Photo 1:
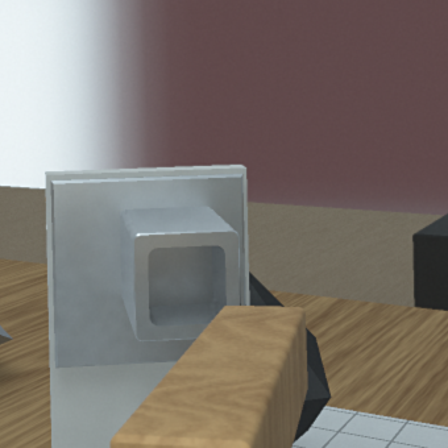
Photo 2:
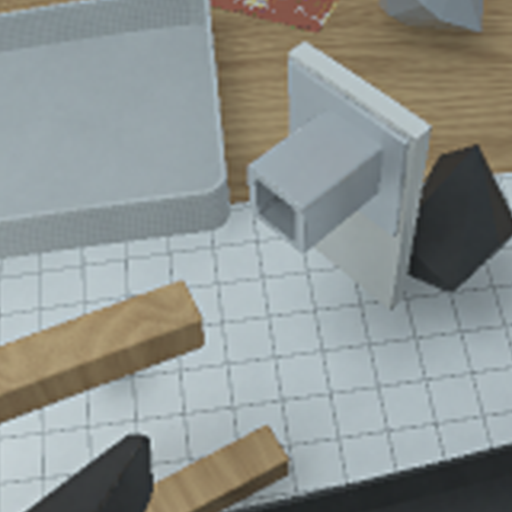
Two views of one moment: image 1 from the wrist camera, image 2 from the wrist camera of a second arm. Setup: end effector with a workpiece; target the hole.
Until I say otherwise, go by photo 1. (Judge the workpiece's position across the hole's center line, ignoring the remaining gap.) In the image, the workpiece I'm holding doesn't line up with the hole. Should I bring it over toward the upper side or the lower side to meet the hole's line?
upper
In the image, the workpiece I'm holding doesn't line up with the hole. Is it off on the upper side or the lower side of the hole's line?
lower
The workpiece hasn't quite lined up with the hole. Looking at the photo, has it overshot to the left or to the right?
It has overshot to the right.
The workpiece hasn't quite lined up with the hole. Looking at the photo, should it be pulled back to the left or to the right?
It should be pulled back to the left.
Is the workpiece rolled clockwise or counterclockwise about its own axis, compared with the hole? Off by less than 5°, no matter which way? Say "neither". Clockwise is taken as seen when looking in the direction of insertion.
neither
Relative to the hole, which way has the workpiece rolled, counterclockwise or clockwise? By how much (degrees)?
0°
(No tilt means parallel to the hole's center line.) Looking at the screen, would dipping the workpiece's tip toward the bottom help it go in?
No
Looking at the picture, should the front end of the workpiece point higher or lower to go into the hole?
higher
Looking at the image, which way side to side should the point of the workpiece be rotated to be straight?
Left
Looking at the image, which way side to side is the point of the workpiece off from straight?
Right
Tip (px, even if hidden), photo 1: (264, 347)
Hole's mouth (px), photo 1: (187, 285)
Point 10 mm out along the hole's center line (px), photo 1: (193, 294)
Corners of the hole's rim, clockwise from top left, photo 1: (147, 248), (225, 245), (226, 322), (149, 326)
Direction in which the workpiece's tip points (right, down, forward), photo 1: [0.24, 0.08, 0.97]
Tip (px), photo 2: (194, 313)
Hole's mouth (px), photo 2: (275, 211)
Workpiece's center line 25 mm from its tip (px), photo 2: (129, 336)
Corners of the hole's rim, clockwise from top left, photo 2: (254, 177), (295, 209), (296, 244), (257, 212)
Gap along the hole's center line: 50.9 mm
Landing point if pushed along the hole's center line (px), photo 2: (294, 231)
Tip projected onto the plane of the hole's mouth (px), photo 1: (223, 294)
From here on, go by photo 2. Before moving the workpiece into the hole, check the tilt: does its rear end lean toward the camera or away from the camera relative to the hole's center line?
Away
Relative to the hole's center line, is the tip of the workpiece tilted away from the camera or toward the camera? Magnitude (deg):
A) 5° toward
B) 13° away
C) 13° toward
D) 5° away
A
